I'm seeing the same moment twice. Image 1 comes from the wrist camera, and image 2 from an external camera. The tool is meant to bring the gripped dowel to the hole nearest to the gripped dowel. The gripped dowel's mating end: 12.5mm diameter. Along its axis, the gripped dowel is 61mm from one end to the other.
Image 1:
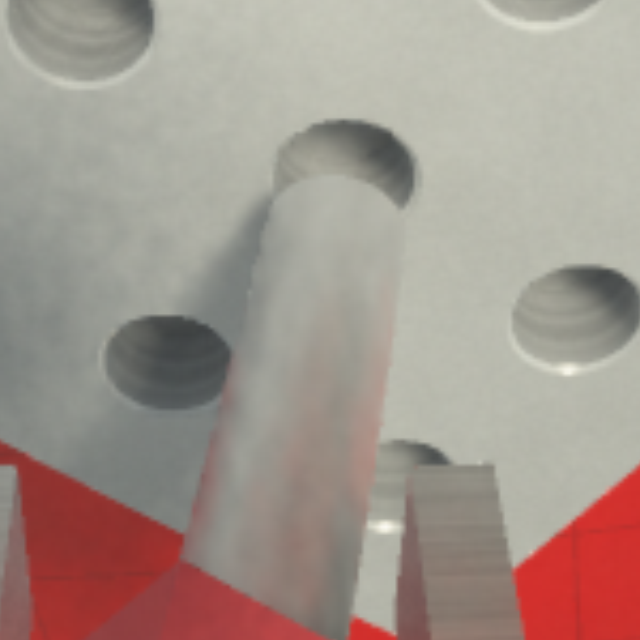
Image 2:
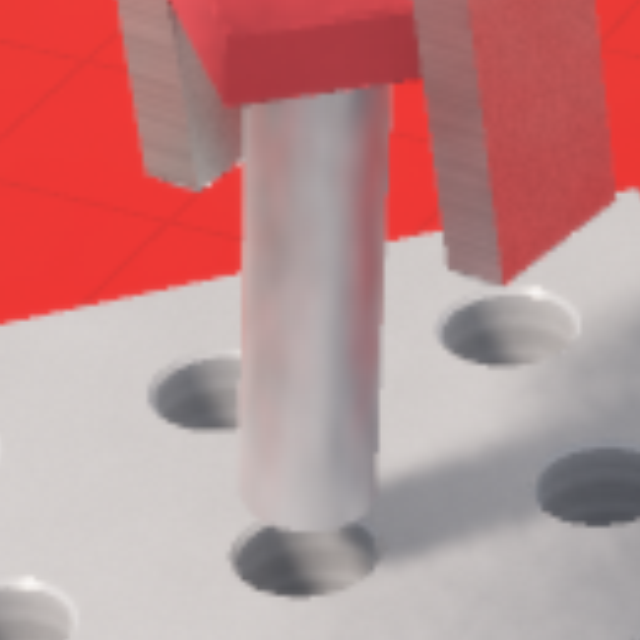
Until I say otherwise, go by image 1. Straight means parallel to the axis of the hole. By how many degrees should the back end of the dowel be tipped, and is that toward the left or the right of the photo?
7°, toward the right.
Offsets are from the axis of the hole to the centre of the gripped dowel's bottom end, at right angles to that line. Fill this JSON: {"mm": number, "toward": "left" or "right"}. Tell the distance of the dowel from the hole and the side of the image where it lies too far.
{"mm": 0.8, "toward": "left"}
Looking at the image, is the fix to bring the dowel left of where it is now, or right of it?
The fix is to bring it right.
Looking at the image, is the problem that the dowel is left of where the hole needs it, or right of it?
It's left of it.
